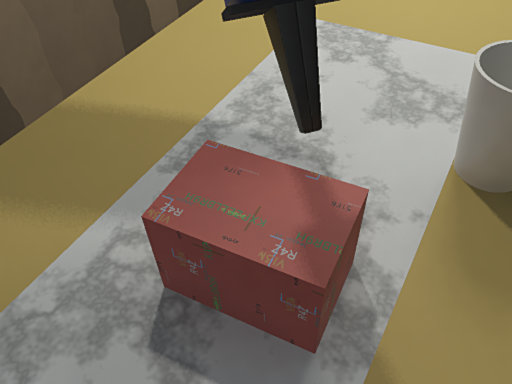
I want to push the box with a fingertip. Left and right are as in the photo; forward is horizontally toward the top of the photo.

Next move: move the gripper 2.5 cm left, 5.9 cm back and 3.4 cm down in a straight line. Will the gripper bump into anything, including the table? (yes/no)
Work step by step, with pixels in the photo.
Path of the gripper's tip: [311, 131] to [278, 227]
Height above the table: 7.2 cm to 3.9 cm
After 4.0 cm, a finger hits the box at [285, 184].
Answer: yes
